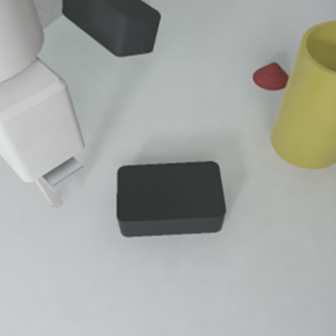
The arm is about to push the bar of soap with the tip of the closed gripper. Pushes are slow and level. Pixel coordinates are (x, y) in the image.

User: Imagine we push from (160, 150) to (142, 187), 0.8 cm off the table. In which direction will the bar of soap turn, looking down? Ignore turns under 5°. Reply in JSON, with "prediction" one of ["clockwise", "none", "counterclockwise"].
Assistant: {"prediction": "counterclockwise"}
